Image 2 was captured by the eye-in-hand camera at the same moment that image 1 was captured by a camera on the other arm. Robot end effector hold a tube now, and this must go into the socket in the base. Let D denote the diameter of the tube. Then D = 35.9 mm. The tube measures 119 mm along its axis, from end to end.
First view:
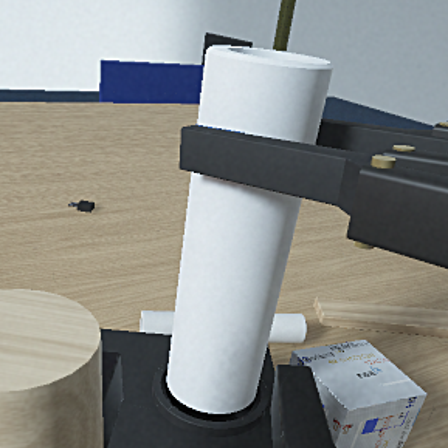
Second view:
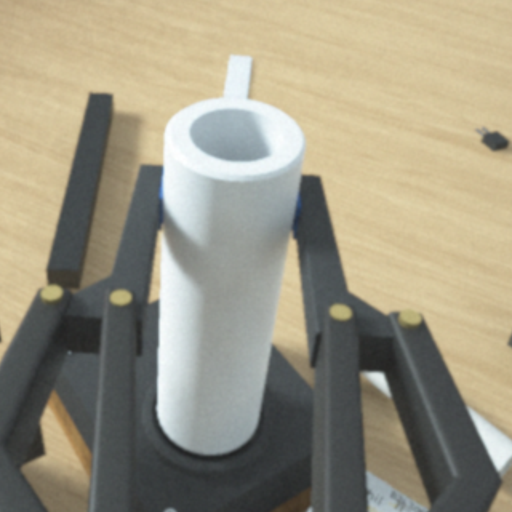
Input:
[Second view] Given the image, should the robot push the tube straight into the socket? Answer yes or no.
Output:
Yes. It's lined up and straight, so push it straight in.
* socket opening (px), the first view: (210, 386)
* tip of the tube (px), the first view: (211, 382)
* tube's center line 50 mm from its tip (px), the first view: (231, 271)
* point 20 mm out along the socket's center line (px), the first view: (218, 345)
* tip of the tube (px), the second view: (208, 408)
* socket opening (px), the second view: (208, 411)
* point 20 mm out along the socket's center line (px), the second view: (211, 377)
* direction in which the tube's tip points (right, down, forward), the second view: [-0.05, 0.77, 0.63]
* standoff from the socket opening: 1.8 mm
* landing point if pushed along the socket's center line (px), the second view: (208, 411)
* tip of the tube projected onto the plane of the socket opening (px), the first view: (210, 386)
